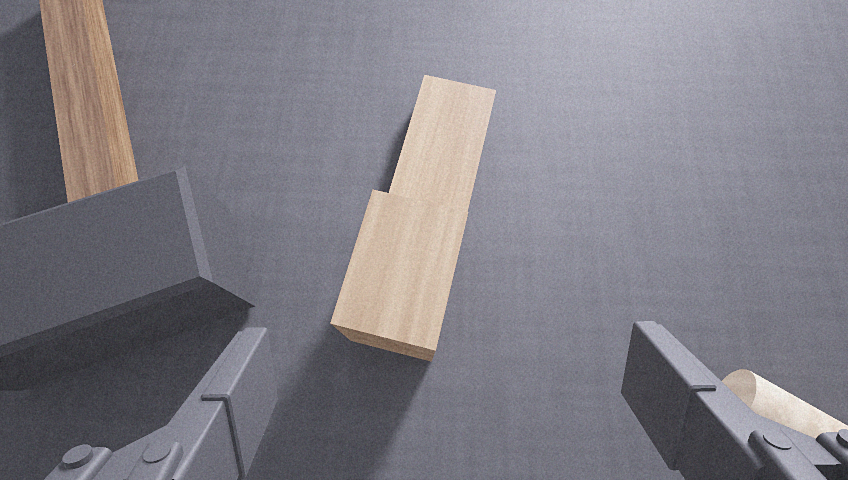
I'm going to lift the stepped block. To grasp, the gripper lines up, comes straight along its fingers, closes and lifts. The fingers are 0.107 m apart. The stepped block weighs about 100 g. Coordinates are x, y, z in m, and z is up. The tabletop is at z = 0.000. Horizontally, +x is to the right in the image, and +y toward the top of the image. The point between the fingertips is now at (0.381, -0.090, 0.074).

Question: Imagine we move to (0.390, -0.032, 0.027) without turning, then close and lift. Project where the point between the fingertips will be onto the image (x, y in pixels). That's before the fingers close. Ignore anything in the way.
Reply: (462, 236)

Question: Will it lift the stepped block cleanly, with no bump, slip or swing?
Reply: Yes
